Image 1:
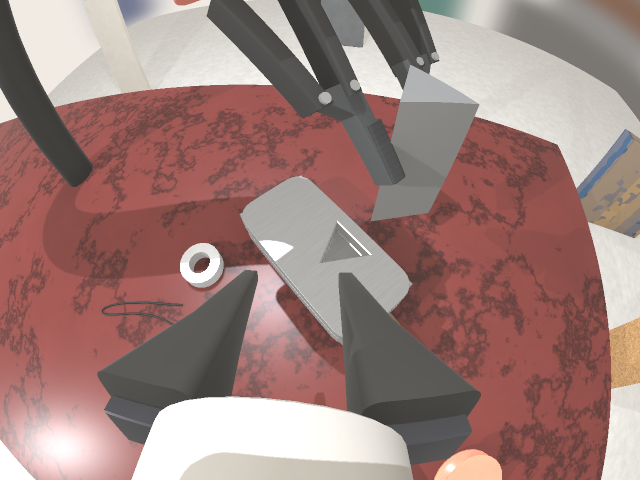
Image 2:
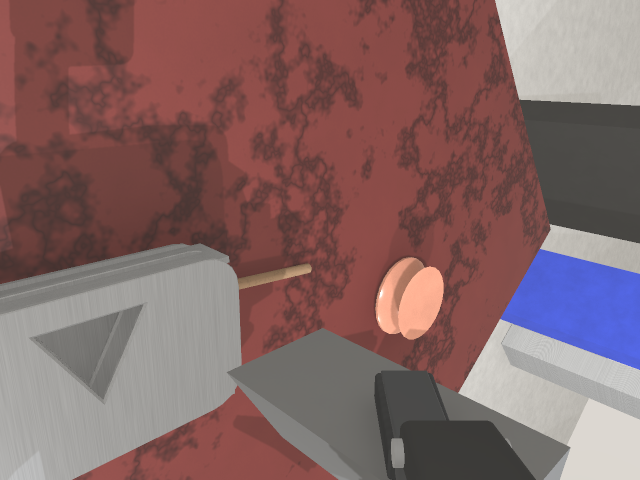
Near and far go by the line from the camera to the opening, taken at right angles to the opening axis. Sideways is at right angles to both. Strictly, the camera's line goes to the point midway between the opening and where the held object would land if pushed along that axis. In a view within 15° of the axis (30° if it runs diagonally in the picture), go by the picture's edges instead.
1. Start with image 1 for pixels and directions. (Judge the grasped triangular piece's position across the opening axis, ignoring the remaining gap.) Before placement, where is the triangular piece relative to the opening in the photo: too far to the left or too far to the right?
It's too far to the right.
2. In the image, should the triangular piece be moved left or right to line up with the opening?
Left
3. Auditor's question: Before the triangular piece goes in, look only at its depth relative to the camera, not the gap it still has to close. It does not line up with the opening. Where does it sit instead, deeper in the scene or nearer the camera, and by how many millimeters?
Nearer the camera, 4.9 mm
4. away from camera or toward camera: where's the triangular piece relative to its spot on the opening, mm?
toward camera, 4.9 mm
